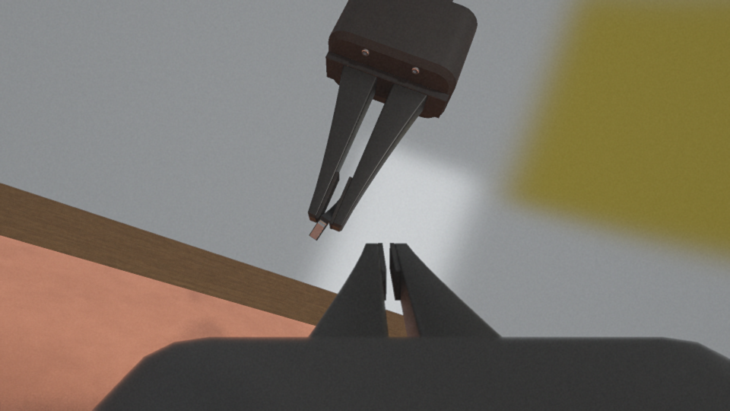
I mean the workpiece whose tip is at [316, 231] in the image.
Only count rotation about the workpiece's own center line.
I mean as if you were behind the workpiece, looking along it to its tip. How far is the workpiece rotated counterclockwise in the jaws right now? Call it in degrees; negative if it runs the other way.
14
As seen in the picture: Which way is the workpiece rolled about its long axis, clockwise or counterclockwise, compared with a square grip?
clockwise
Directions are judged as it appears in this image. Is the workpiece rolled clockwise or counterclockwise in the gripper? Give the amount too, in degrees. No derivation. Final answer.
14 degrees clockwise
